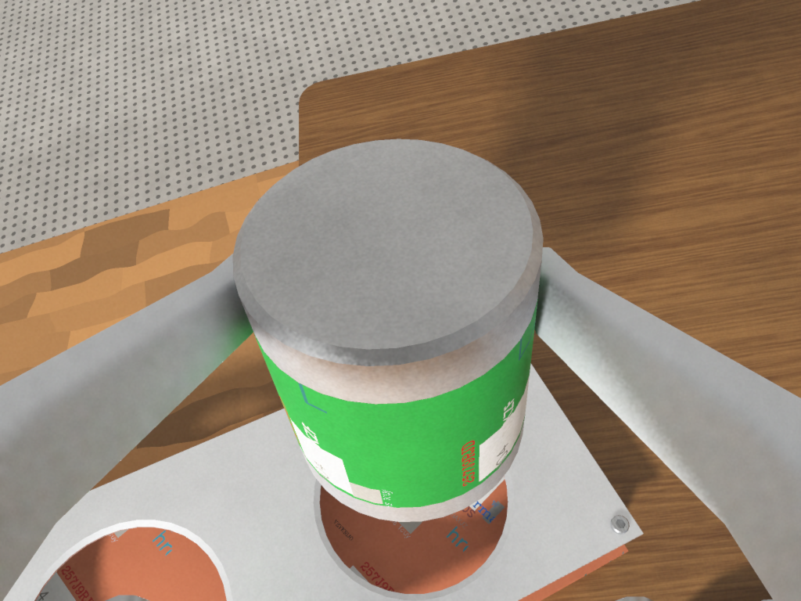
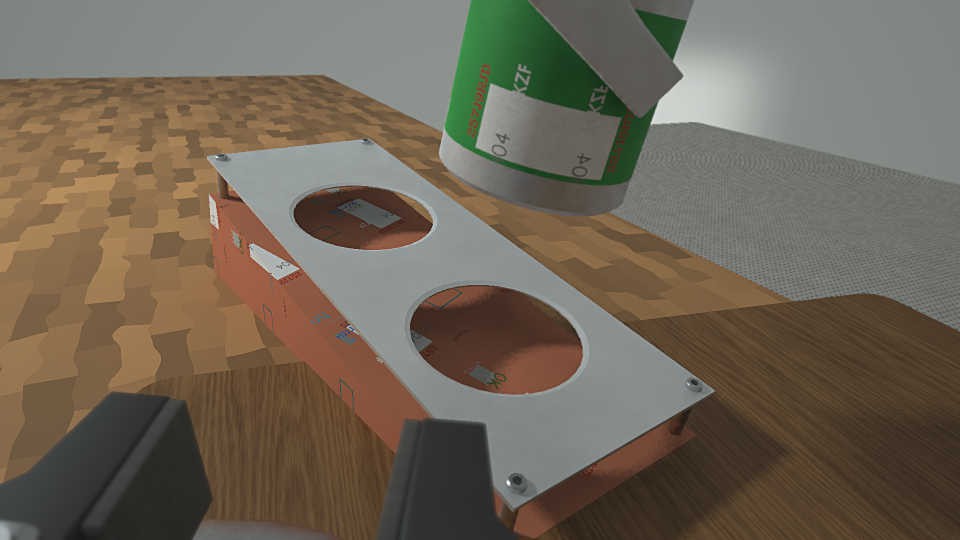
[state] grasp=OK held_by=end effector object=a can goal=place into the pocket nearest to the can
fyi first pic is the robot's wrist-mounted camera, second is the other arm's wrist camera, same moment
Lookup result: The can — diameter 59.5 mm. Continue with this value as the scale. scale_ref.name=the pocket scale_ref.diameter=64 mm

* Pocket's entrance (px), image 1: (413,493)
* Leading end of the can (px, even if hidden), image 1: (410,416)
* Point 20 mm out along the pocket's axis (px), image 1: (412,472)
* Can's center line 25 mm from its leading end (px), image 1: (403,363)
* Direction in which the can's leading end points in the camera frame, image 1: [0.08, 0.64, 0.76]
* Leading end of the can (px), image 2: (529,178)
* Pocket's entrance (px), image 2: (497,331)
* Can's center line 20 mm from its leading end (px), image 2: (547,117)
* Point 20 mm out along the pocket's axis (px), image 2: (507,286)
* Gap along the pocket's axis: 61.0 mm
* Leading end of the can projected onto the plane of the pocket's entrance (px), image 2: (498,331)
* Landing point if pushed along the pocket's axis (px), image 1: (413,492)
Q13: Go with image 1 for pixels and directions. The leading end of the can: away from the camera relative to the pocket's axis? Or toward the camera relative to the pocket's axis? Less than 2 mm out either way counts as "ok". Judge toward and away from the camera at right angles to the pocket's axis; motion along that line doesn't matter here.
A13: ok
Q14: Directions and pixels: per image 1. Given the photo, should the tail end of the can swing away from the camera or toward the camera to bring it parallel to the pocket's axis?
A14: Toward
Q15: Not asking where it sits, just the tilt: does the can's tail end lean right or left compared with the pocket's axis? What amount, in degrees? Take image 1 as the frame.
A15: 3.0° left
